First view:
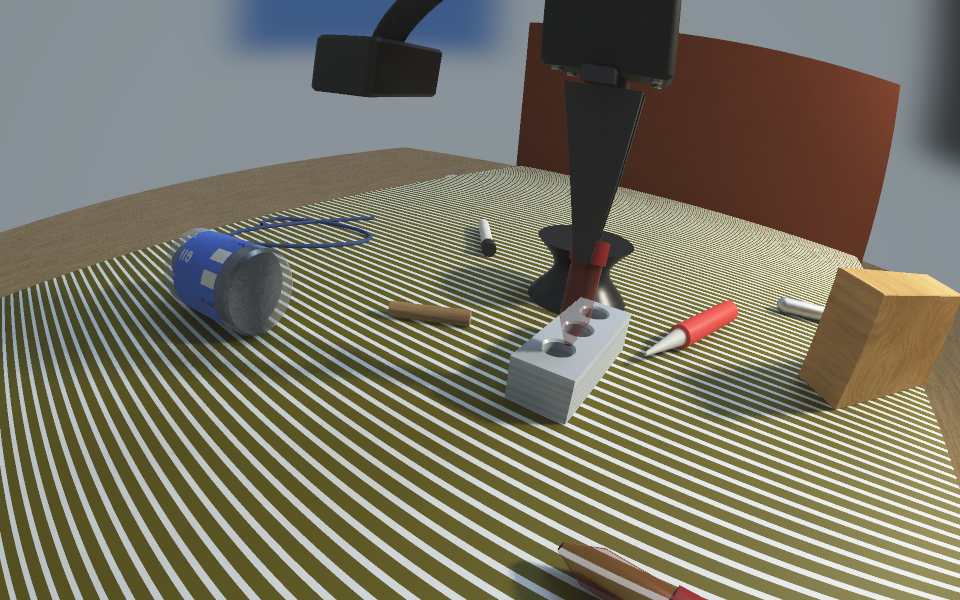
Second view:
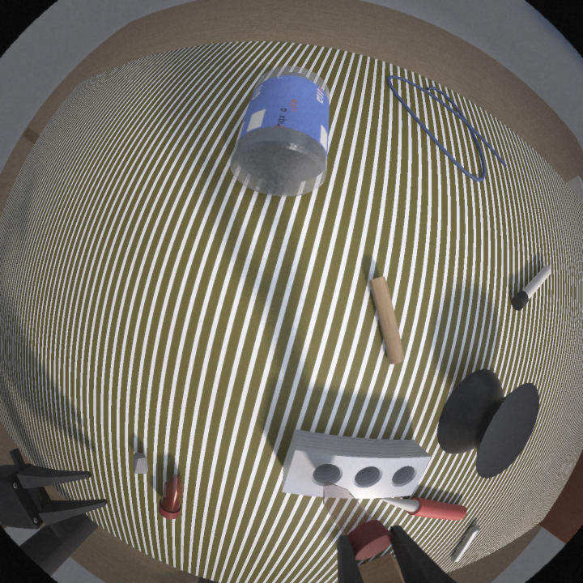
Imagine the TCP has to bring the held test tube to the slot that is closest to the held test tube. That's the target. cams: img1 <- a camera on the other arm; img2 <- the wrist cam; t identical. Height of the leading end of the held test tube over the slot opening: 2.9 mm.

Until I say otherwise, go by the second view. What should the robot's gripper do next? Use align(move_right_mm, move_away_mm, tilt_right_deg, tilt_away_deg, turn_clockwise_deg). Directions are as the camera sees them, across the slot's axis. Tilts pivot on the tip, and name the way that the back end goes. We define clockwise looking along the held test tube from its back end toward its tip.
align(1.2, -4.4, -15, -4, 0)
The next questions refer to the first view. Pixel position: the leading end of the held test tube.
x=568, y=345
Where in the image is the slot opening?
x=558, y=347
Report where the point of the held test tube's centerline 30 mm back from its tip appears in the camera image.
x=582, y=283
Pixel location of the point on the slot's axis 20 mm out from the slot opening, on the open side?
x=564, y=310
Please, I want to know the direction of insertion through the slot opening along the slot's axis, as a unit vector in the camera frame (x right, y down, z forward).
[-0.08, 0.90, 0.43]
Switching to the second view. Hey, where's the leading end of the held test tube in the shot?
x=326, y=484
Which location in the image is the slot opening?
x=326, y=475
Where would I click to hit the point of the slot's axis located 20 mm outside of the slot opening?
x=332, y=498
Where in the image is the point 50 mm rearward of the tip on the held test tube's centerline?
x=374, y=546
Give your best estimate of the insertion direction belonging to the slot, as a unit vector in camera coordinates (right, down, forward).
[0.00, 0.10, 0.99]
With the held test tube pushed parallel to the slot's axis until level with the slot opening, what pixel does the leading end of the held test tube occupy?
x=325, y=480
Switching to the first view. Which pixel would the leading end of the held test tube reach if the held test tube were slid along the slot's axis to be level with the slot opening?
x=567, y=350
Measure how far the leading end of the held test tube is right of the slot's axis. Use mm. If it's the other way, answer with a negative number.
+4.5
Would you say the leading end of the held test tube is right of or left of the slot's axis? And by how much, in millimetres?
right, 4.5 mm
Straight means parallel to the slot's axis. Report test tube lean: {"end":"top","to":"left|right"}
{"end":"top","to":"right"}
